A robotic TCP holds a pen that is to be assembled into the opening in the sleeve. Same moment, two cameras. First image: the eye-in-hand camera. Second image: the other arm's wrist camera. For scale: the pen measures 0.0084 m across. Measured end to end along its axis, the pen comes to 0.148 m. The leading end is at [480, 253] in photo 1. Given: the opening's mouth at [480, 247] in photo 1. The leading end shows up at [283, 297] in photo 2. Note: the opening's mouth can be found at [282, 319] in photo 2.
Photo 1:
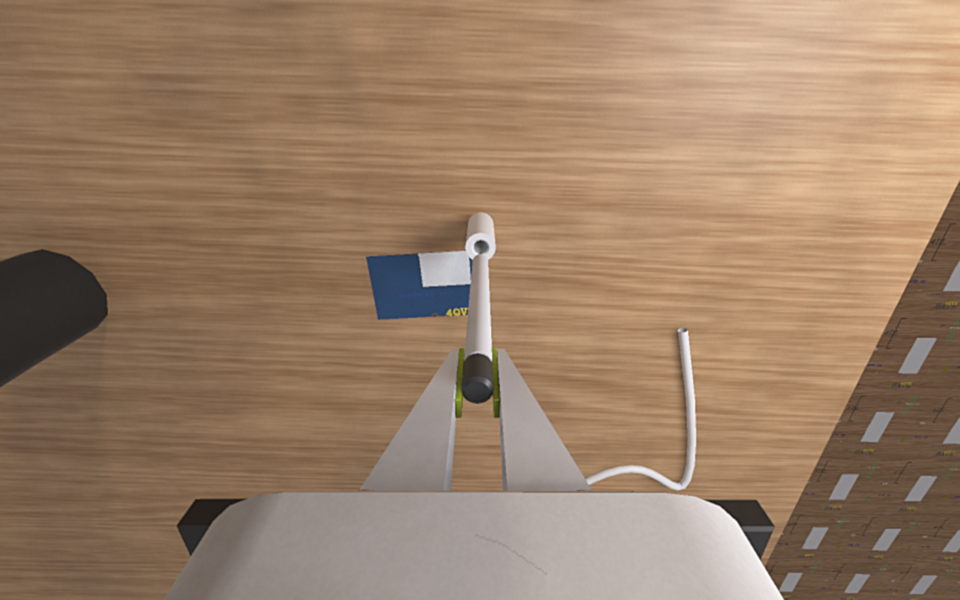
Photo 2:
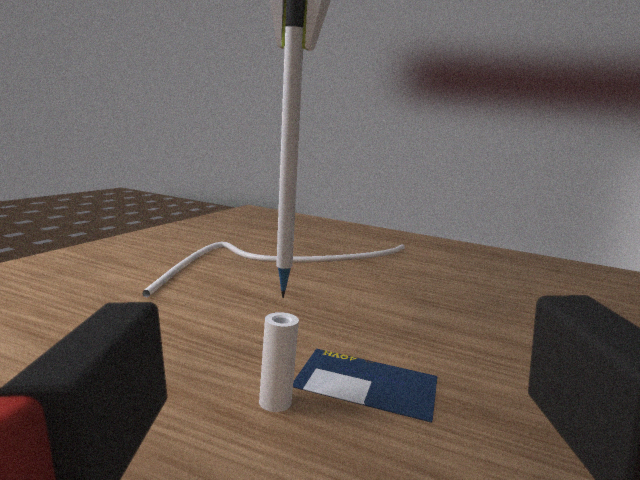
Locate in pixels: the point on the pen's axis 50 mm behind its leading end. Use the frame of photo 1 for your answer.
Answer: [479, 278]
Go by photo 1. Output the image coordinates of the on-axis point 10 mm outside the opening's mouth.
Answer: [480, 253]
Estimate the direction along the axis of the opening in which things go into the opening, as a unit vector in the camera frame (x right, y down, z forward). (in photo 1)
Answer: [0.00, -0.43, 0.90]
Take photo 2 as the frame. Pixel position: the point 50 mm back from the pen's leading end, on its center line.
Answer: [286, 208]
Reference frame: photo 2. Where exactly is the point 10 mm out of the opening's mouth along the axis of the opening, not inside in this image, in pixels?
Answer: [283, 302]
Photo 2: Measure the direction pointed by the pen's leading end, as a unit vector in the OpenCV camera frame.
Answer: [-0.07, 0.94, 0.33]
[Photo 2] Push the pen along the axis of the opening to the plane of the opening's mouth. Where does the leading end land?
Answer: [281, 319]
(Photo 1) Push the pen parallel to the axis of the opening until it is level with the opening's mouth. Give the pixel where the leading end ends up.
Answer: [480, 246]
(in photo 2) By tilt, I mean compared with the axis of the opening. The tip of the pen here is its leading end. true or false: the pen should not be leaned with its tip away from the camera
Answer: true
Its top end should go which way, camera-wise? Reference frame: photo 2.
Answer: Away from the camera.
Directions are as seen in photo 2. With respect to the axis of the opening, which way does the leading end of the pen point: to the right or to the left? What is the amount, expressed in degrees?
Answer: right, 2°
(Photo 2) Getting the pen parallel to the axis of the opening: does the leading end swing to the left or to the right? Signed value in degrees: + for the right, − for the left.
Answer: -2
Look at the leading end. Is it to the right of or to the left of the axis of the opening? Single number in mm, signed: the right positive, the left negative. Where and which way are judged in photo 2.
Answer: 0
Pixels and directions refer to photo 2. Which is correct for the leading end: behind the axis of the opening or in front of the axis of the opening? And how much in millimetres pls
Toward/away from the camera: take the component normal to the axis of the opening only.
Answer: in front, 1 mm
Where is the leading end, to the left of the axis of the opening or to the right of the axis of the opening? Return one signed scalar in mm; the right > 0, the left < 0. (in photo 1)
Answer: 0
